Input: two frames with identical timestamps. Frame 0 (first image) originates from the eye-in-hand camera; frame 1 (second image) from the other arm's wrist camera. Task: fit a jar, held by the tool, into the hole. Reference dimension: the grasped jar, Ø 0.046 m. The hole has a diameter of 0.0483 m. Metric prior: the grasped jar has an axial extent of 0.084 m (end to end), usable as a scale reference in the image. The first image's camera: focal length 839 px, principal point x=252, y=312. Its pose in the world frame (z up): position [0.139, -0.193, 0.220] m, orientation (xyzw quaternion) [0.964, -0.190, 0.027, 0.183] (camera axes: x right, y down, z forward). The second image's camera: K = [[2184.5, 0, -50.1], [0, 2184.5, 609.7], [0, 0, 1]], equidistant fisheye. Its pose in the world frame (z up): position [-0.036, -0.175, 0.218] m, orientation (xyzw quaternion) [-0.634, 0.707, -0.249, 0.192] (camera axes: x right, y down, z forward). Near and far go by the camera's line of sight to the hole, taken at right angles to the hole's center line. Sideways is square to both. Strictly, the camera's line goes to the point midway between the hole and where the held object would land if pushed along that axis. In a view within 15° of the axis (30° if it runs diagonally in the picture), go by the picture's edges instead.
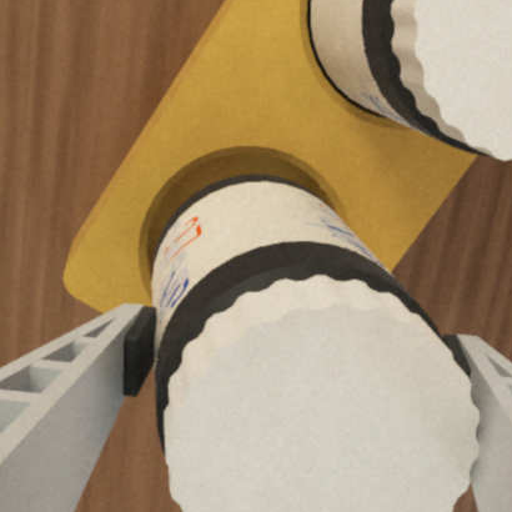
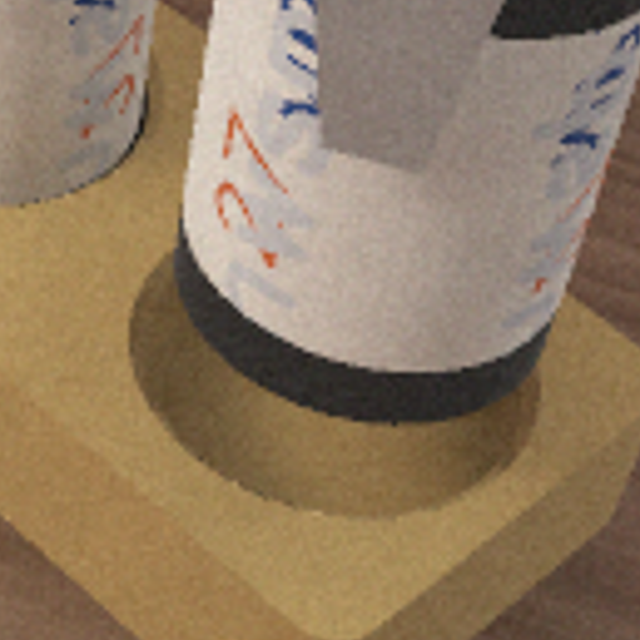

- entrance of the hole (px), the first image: x=246, y=254
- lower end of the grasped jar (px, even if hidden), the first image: x=252, y=271
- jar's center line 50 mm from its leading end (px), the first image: x=286, y=356
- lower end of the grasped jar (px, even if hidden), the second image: x=361, y=292
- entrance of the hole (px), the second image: x=336, y=354
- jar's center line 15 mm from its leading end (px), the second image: x=384, y=201
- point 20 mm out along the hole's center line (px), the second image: x=366, y=238
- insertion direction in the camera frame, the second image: [-0.04, 0.59, 0.80]
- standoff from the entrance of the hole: 11.3 mm
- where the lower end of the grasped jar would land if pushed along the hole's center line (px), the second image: x=344, y=356
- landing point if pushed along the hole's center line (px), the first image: x=246, y=257
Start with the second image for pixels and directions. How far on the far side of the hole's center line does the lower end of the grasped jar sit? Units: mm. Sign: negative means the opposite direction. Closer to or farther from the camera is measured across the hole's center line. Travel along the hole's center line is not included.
0.0
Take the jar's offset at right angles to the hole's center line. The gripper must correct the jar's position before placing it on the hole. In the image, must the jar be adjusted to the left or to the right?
To the left
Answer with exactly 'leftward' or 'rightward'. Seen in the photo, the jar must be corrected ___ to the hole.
leftward
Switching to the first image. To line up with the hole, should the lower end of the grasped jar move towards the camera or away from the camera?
towards
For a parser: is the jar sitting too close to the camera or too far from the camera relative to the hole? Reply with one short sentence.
It is too far from the camera.
